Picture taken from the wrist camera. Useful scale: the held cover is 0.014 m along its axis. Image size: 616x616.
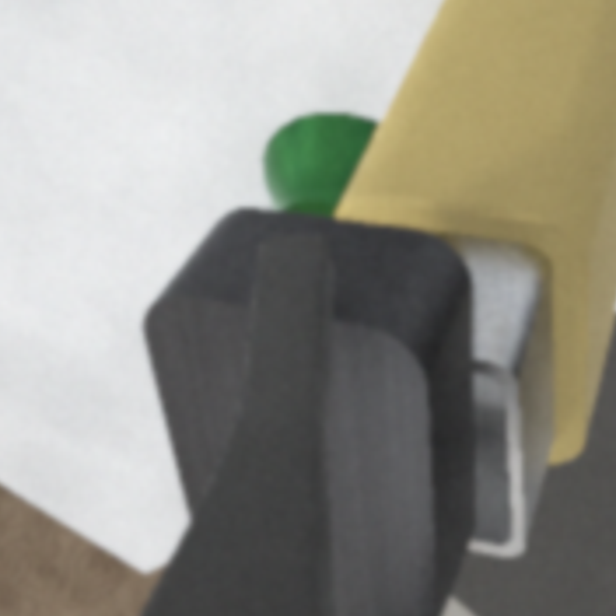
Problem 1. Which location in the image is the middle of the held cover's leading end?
x=351, y=392

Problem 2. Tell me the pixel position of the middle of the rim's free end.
x=427, y=457

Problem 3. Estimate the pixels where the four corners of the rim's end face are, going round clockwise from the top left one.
x=308, y=330, x=517, y=365, x=524, y=560, x=359, y=526

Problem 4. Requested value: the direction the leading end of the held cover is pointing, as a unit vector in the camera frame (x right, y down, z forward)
[0.31, -0.62, 0.72]

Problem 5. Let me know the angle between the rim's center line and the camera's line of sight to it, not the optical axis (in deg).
58.0

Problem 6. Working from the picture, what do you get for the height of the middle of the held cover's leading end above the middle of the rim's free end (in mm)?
4.0

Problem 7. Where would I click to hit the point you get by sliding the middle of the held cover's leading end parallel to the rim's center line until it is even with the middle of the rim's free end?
x=364, y=361

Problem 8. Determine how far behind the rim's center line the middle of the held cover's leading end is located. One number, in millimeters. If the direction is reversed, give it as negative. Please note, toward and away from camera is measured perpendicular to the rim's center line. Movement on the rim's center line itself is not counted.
-12.8

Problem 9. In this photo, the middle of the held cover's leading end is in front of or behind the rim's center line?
In front

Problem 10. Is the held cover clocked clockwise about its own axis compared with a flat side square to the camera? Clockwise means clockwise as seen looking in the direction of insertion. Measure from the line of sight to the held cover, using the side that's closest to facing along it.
No

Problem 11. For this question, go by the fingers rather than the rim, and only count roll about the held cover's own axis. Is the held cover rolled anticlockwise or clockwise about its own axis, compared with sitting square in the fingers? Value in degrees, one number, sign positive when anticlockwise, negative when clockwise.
0.0

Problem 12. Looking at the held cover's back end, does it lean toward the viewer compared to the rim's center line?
Yes

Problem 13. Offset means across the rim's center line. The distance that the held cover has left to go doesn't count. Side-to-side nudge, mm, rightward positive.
9.8 mm

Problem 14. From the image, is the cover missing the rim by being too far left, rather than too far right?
Yes

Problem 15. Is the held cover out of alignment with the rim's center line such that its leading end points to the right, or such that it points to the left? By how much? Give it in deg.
3.7° right

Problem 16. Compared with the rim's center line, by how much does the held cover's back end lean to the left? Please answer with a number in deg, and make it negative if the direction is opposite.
3.7
